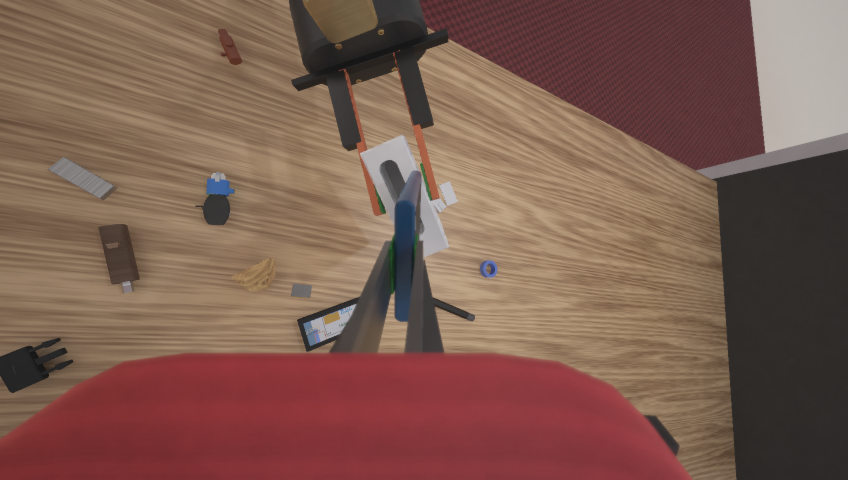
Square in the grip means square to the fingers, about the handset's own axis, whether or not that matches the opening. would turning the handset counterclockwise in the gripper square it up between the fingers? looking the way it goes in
yes

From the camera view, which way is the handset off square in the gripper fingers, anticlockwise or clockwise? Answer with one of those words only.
clockwise

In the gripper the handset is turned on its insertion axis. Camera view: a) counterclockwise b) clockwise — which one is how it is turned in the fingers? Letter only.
b

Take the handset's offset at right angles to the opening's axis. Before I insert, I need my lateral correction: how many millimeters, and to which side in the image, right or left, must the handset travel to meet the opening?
9.2 mm, left

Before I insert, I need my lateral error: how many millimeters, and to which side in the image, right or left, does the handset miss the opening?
9.2 mm, right

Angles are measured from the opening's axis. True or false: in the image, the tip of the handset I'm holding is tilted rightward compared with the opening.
True

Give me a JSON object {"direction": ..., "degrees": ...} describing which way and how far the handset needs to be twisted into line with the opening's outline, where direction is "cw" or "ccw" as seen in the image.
{"direction": "ccw", "degrees": 25}

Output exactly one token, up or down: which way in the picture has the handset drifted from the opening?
down

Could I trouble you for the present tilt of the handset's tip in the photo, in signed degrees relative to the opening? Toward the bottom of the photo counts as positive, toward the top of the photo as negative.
-3°

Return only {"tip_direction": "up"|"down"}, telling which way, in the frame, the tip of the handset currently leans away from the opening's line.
{"tip_direction": "up"}

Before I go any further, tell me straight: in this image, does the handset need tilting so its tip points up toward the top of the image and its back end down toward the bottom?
No
